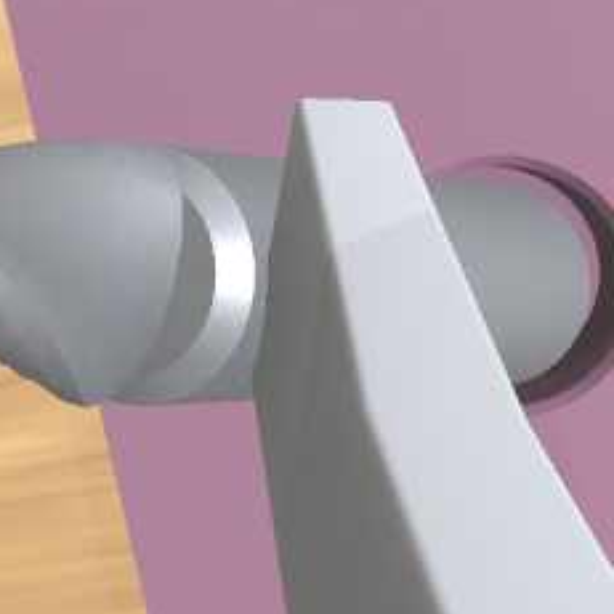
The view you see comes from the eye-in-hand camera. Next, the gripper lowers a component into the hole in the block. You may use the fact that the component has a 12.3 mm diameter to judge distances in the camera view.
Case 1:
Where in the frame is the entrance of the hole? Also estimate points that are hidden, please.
[499, 287]
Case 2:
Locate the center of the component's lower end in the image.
[497, 285]
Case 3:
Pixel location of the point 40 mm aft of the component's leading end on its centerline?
[137, 274]
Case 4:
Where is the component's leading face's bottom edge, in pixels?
[494, 365]
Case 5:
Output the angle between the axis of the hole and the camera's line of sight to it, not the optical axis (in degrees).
3.7 degrees
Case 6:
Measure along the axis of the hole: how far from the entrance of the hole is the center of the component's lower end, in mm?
Can't tell exactly when looking along the axis: probably 0 to 12 mm. A look from the side would help.
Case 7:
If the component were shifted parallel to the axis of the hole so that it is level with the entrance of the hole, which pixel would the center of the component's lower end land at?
[491, 277]
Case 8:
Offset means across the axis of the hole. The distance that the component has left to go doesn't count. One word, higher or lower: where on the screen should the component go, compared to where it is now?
lower
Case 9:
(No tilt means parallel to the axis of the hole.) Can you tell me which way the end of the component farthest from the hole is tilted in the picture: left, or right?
Left
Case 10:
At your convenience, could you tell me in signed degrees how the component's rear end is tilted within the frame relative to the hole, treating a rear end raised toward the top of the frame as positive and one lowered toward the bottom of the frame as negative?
+3.0°
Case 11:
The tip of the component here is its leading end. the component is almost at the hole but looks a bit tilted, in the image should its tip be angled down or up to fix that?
its tip should be angled up.
